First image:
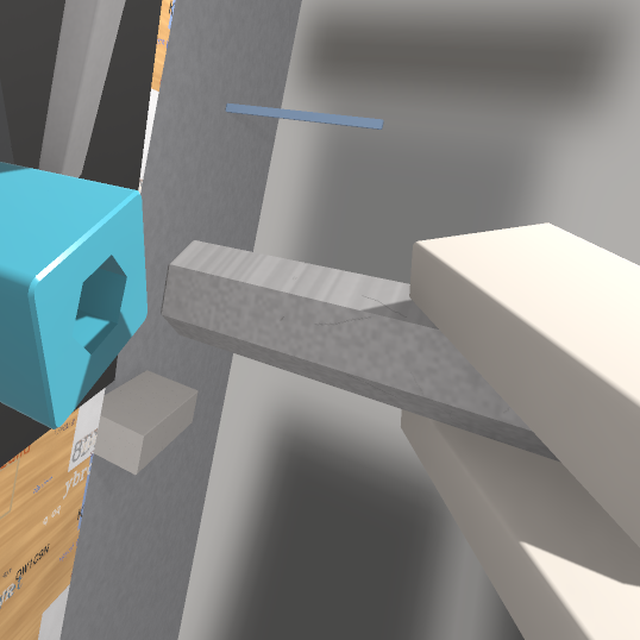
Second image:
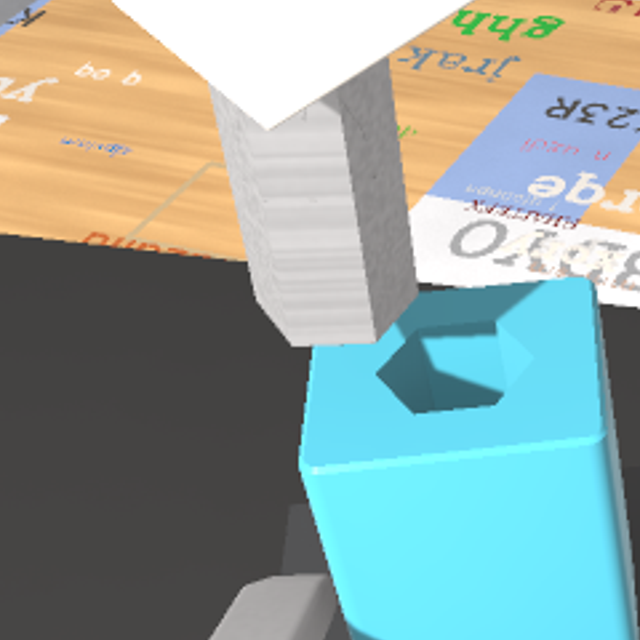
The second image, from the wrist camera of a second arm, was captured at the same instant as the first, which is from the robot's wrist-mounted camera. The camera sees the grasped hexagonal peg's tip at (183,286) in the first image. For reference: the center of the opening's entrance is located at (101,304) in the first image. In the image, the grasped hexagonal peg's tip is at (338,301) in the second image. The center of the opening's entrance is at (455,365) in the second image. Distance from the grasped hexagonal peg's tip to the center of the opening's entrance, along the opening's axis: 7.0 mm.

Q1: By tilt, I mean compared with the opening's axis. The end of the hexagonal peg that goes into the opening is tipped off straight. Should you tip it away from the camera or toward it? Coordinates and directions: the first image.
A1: toward

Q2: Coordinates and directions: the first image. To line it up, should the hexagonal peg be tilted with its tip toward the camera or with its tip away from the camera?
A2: Tilt it 8° with its tip toward the camera.

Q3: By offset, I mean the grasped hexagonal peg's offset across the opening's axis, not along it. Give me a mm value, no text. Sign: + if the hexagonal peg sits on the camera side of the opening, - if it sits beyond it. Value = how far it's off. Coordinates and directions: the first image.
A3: -5.2

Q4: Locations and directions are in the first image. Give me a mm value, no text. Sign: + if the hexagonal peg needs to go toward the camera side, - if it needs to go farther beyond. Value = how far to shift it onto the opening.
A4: 5.2

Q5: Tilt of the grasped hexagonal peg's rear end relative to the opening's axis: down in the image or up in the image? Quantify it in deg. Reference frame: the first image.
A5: 1° up

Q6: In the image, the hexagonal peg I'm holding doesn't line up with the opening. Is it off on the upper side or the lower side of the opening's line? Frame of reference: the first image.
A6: upper

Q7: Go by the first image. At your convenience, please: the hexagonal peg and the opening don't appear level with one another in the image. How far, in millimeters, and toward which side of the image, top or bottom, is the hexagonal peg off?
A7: Toward the top, 4.9 mm
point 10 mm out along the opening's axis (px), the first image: (181,332)
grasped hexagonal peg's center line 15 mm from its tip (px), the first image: (314,321)
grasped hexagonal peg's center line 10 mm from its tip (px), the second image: (319,192)
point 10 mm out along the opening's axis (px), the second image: (432,257)
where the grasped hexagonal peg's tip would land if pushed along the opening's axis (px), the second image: (358,376)
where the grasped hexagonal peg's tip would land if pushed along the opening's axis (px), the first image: (132,271)
